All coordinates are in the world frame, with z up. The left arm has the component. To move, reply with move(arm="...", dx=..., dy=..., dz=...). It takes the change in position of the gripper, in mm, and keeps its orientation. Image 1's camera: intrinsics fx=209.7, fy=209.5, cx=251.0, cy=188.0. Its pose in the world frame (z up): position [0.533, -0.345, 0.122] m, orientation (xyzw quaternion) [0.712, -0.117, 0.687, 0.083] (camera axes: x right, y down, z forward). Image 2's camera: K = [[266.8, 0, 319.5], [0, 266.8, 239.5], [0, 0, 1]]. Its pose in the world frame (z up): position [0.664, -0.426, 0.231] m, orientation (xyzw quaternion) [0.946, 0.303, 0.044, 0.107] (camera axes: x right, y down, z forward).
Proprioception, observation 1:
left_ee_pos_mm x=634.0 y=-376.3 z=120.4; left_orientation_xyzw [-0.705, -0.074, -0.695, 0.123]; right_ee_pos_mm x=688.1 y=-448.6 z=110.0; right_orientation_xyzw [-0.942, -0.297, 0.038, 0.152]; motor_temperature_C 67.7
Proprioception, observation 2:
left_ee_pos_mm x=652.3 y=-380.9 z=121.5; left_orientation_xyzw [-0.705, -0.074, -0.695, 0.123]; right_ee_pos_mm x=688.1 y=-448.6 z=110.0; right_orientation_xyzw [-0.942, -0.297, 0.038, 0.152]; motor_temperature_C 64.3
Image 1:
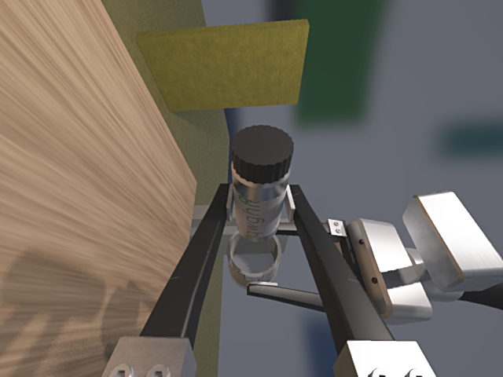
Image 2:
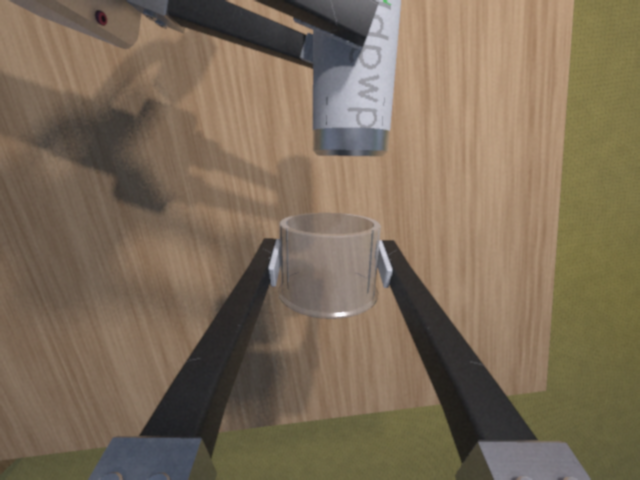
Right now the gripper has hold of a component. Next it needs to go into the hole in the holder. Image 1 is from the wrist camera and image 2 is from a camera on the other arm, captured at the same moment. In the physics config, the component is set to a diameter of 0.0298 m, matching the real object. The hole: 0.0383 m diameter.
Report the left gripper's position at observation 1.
x=634.0 y=-376.3 z=120.4

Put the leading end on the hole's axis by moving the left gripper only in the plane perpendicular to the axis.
move(arm="left", dx=-5.9, dy=-3.9, dz=-2.0)

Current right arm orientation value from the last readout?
[-0.942, -0.297, 0.038, 0.152]
